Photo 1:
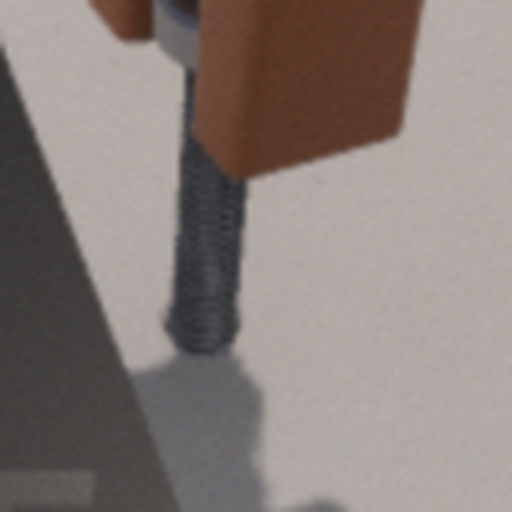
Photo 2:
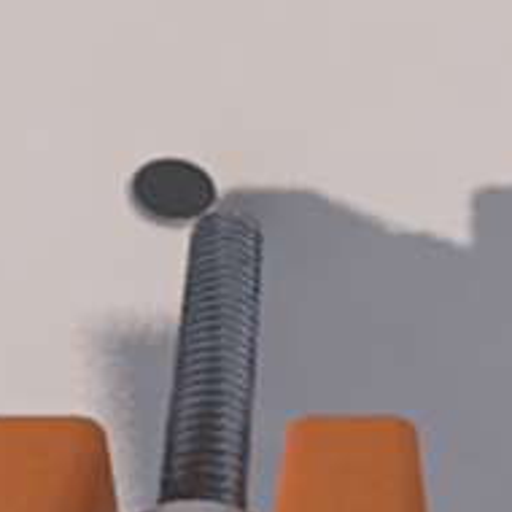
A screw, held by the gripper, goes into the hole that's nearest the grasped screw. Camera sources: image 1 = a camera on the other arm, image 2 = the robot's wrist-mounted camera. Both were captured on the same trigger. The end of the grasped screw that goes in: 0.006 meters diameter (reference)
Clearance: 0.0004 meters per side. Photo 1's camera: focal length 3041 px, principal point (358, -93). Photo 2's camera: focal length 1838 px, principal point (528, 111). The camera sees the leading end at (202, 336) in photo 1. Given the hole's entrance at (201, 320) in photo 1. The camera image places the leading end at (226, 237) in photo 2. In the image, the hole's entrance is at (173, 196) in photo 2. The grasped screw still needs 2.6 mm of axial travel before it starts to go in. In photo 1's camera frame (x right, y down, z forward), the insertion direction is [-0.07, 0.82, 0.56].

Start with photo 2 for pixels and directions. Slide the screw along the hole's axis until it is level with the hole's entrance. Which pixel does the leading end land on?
(230, 218)
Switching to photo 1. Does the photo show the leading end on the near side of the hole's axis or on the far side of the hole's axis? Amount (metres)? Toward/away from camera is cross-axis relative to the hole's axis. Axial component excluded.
0.0049 m to the near side
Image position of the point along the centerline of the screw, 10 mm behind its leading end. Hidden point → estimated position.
(208, 253)
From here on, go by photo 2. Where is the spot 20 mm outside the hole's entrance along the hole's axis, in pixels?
(134, 357)
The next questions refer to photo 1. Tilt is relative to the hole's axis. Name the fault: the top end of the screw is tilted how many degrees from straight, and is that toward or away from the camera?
3.3 degrees toward the camera
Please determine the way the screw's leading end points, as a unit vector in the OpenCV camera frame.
[-0.08, 0.79, 0.61]
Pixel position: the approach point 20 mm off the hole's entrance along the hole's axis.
(211, 144)
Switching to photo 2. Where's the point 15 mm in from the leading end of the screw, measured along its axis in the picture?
(215, 361)
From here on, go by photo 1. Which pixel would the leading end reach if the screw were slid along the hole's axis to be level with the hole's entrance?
(201, 358)
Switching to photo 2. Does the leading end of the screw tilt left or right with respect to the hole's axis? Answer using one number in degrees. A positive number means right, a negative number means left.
-3.3
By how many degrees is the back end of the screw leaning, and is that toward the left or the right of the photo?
3.3°, toward the right.
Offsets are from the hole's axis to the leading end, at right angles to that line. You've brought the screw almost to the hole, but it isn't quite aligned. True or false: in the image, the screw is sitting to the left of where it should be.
False
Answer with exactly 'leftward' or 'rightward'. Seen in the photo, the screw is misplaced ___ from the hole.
rightward
